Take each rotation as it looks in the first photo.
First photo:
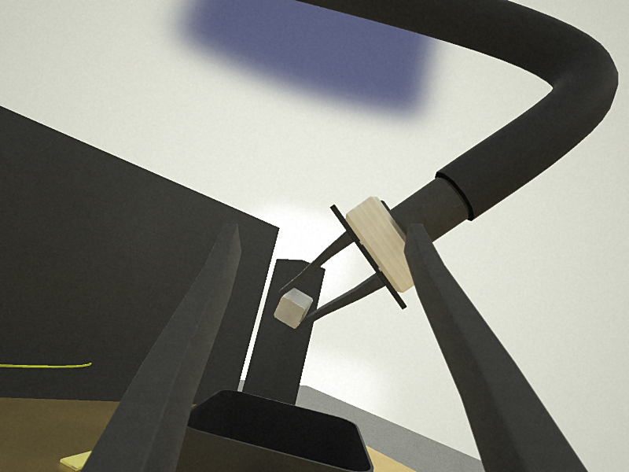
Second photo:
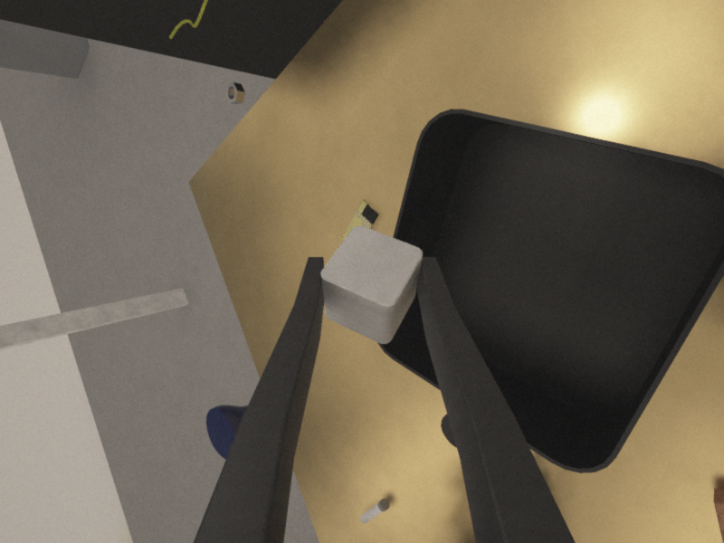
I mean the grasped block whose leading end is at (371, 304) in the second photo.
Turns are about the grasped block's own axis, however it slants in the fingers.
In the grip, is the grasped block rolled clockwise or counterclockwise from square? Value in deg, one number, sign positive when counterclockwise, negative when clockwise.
28
